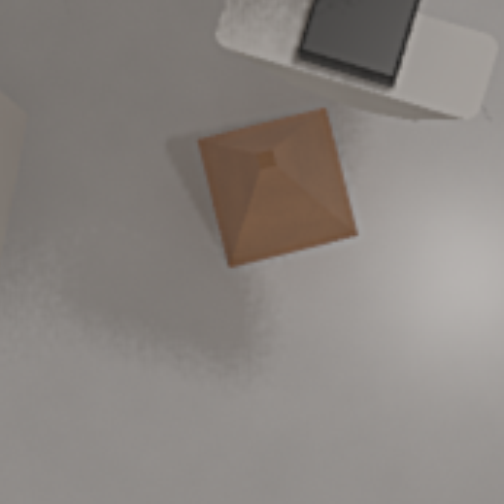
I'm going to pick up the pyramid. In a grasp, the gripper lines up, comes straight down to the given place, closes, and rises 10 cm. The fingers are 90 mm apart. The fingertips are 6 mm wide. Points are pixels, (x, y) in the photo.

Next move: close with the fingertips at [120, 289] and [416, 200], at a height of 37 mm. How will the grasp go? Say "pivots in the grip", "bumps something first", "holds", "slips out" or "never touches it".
never touches it
